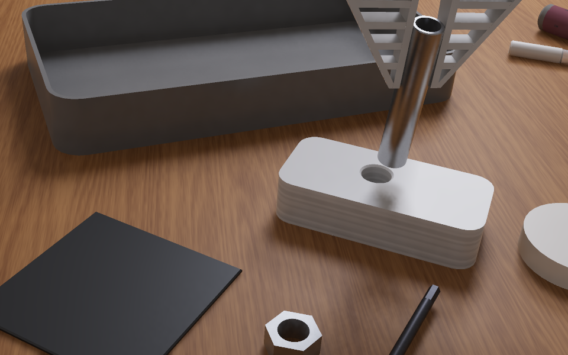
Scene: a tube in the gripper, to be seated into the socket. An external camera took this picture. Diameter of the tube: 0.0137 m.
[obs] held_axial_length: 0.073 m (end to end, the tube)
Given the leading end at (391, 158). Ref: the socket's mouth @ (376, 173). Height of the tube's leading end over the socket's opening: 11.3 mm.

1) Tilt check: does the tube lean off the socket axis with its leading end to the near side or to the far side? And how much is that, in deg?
Far side, 9.7°

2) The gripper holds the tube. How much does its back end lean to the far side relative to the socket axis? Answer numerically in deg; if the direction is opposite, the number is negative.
-9.7

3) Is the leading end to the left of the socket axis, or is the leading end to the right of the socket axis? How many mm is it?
Right, 5.9 mm

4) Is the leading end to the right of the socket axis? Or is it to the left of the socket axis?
Right

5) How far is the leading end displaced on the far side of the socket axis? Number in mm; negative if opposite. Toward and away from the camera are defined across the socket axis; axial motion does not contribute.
-2.5

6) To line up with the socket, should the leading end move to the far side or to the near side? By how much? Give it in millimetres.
Far side, 2.5 mm

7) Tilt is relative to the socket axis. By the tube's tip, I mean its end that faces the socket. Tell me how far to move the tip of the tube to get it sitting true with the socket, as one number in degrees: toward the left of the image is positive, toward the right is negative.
-4.2°
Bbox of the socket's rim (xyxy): [361, 165, 391, 182]
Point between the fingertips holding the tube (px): (413, 85)
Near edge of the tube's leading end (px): (390, 167)
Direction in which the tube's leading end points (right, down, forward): [-0.10, 0.72, 0.69]
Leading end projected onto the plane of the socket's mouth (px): (388, 178)
